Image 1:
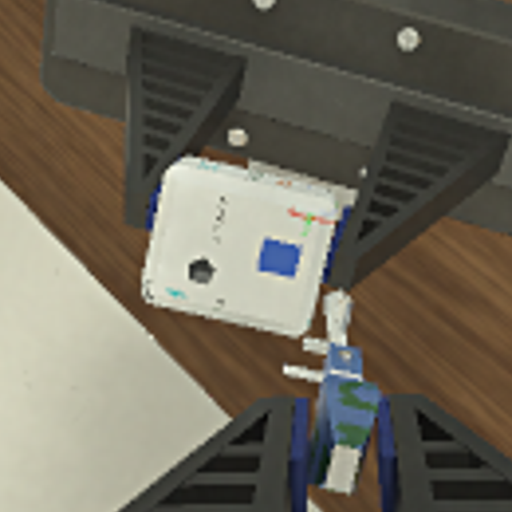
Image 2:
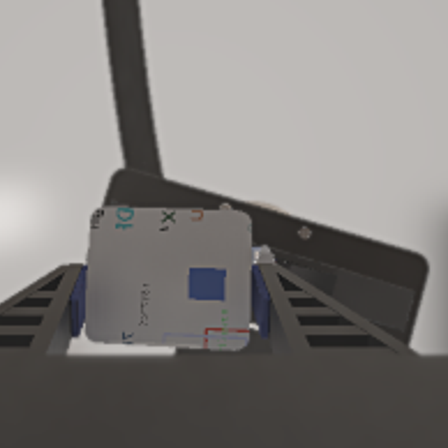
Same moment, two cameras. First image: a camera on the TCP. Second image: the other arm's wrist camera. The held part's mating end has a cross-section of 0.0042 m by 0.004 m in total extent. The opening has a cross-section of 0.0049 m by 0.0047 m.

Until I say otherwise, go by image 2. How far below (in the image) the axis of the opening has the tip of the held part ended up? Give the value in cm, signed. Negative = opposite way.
0.14
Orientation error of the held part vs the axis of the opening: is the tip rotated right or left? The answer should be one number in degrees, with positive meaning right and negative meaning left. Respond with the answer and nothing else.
0
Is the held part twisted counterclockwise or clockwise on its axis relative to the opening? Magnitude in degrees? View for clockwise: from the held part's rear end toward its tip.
Hard to tell from this view: probably between 16° clockwise and 12° counterclockwise. I'd look again from closer, or from another side.
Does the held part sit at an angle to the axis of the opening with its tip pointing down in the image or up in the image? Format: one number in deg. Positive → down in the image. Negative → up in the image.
0
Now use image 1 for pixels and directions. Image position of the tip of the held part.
(336, 301)
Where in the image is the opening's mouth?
(201, 271)
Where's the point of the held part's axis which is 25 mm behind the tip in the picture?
(338, 341)
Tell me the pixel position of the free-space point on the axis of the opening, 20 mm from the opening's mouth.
(186, 298)
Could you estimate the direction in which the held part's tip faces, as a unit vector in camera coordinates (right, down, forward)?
[0.01, -0.18, 0.98]
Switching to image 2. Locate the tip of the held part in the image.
(266, 260)
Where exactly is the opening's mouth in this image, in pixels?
(152, 254)
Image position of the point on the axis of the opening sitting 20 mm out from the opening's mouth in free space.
(163, 257)
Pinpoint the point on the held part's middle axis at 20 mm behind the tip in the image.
(262, 262)
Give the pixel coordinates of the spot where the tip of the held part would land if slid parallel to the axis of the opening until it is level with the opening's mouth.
(266, 260)
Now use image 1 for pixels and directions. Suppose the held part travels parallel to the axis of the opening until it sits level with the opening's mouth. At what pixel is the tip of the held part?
(336, 300)
